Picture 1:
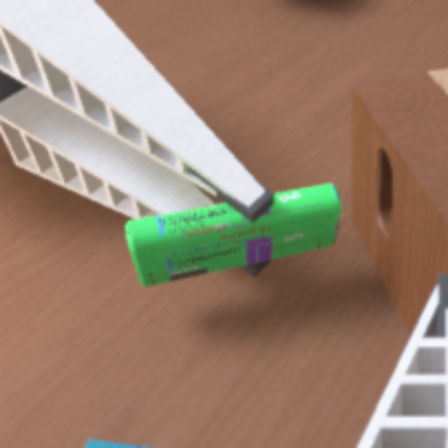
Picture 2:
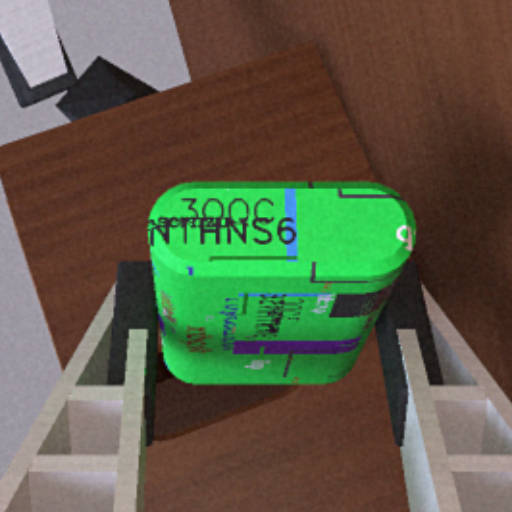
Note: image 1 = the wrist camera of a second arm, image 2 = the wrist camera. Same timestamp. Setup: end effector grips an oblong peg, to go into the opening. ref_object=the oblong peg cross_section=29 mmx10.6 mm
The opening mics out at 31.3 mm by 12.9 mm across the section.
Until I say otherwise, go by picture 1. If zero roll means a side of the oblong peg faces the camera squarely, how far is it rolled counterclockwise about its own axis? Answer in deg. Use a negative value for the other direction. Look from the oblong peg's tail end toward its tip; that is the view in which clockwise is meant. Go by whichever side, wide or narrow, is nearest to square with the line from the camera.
30
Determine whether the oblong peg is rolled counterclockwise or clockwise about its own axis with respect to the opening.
clockwise
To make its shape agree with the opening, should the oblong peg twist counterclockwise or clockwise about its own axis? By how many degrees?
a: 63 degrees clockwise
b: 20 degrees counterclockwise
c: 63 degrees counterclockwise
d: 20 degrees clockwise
b
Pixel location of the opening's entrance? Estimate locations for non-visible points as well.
(384, 193)
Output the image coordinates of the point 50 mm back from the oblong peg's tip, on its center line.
(171, 248)
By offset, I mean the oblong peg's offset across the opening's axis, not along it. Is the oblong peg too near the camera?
No
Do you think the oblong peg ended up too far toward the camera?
No
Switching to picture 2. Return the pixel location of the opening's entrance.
(213, 373)
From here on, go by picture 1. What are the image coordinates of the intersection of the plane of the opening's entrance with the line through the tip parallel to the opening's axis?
(381, 205)
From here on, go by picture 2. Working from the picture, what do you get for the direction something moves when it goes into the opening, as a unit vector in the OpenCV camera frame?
[0.00, 0.41, 0.91]
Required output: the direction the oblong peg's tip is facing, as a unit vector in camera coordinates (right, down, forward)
[0.00, 0.41, 0.91]
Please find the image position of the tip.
(259, 350)
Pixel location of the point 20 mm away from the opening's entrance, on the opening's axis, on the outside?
(214, 345)
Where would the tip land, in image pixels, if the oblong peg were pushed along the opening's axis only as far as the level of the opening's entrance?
(255, 372)
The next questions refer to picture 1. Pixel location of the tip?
(335, 215)
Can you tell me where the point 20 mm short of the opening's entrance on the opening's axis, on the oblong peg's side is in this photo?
(324, 205)
